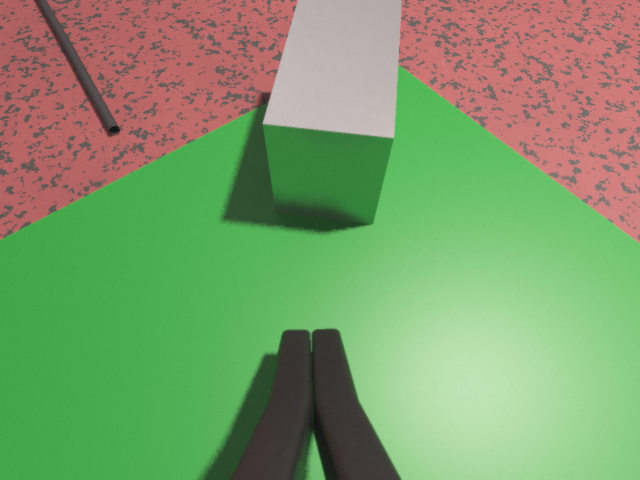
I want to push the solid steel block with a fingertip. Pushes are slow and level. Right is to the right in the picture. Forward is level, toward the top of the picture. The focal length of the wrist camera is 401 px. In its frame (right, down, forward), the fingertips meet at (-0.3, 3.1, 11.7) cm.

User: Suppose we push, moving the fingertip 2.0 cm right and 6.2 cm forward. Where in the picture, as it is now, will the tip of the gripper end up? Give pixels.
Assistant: (366, 179)

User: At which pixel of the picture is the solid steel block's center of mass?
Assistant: (337, 109)

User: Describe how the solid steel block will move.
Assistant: It slides, and turns counterclockwise by about 10° (seen from above).
